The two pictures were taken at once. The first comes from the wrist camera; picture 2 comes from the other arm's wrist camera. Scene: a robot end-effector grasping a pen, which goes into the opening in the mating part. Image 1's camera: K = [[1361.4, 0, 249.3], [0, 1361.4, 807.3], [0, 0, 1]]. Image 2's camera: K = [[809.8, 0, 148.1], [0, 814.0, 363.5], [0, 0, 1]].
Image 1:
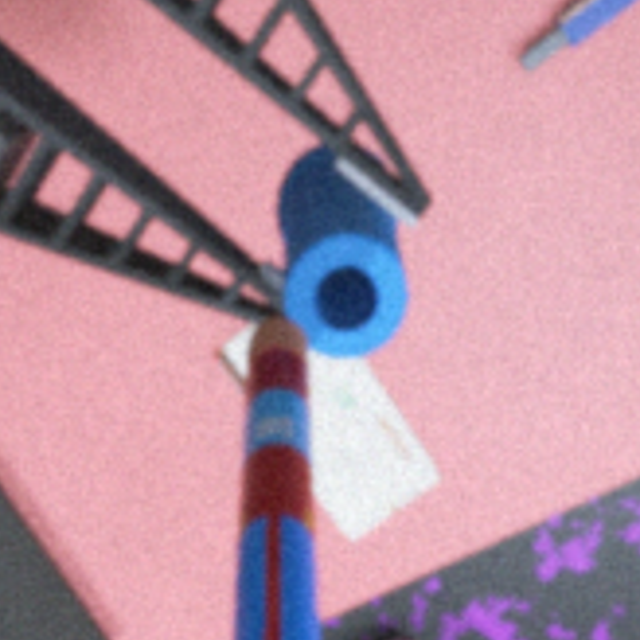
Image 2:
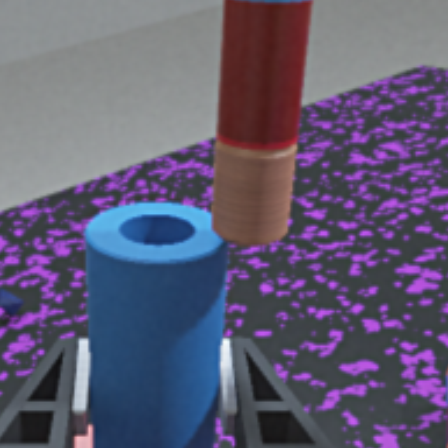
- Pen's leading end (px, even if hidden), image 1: [277, 345]
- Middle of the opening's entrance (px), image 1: [346, 299]
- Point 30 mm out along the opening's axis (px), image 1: [353, 370]
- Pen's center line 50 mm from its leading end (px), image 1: [276, 479]
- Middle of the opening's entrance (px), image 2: [157, 229]
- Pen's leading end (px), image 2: [248, 233]
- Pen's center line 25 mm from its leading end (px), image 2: [264, 45]
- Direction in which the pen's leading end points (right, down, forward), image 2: [-0.01, 0.84, 0.54]
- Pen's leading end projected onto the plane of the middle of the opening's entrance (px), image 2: [247, 244]
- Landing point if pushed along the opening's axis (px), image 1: [277, 341]

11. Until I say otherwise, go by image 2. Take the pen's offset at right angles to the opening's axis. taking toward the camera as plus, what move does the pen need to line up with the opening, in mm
-4.1 mm

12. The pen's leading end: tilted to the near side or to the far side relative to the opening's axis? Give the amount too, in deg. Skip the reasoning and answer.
0 deg

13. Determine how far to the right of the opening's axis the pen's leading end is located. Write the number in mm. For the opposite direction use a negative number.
13.0

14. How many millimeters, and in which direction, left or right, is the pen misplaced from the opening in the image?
13.0 mm, right

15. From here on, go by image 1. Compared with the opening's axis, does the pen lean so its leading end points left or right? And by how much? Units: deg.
0 deg
